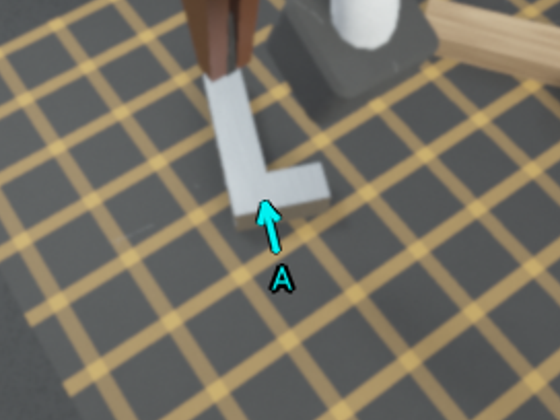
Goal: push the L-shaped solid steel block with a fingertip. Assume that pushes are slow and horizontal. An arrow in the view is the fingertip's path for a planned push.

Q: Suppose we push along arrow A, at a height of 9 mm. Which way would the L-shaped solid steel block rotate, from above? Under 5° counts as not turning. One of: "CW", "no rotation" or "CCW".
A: no rotation
